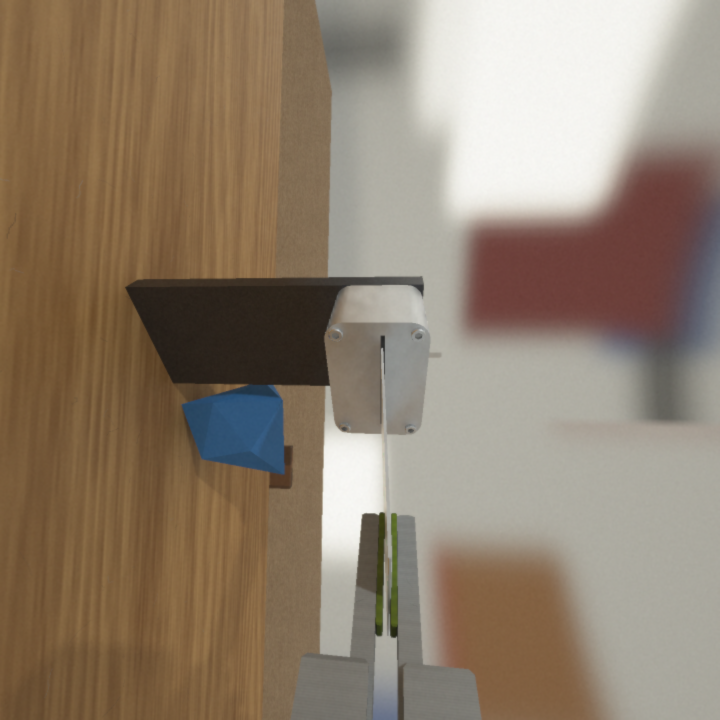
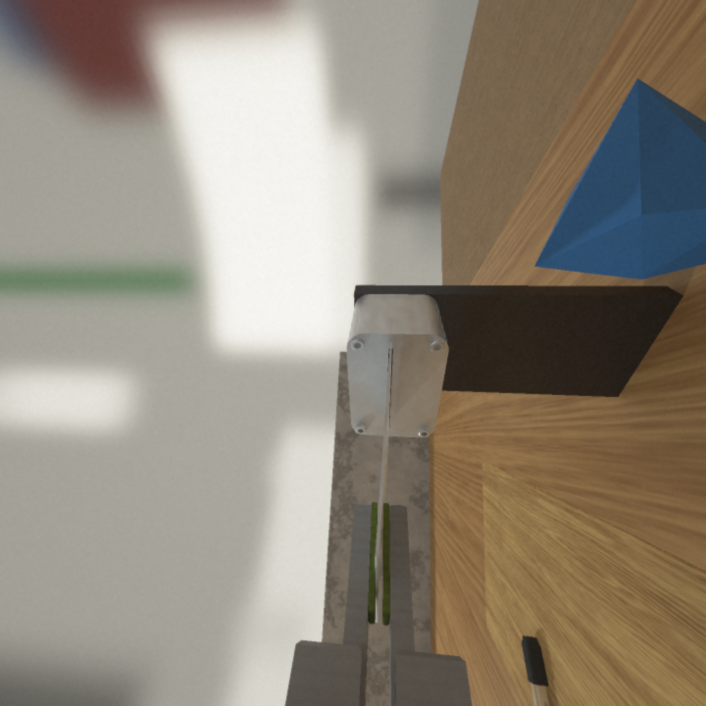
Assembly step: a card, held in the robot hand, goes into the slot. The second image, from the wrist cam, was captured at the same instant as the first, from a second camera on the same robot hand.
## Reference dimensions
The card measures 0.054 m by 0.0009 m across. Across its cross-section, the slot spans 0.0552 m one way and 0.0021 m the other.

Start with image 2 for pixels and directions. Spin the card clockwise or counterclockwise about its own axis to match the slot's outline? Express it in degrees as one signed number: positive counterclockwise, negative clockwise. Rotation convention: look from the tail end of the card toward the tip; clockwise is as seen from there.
0

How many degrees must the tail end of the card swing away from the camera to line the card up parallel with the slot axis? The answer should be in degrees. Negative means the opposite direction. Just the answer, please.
-1

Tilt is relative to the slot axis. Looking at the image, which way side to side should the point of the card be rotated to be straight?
Left

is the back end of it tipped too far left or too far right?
left

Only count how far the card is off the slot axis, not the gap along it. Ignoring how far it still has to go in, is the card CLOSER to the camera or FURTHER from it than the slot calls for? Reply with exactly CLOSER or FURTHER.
CLOSER
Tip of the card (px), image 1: (382, 394)
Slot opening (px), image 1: (382, 384)
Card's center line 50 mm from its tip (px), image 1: (385, 485)
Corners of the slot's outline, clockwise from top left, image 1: (380, 335), (385, 335), (384, 423), (380, 423)
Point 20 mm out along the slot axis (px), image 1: (381, 413)
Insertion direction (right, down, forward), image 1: [0.07, -0.59, 0.80]
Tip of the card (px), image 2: (389, 387)
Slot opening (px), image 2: (389, 392)
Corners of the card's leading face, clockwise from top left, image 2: (390, 345), (392, 345), (389, 422), (387, 421)
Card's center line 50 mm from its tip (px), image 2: (384, 478)
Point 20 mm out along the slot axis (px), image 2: (388, 422)
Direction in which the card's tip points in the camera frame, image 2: [0.13, -0.60, 0.79]
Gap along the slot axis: 1.6 mm
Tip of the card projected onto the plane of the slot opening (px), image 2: (389, 385)
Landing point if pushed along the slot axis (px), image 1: (382, 392)

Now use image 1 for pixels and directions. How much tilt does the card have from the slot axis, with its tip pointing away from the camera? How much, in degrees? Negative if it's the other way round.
1
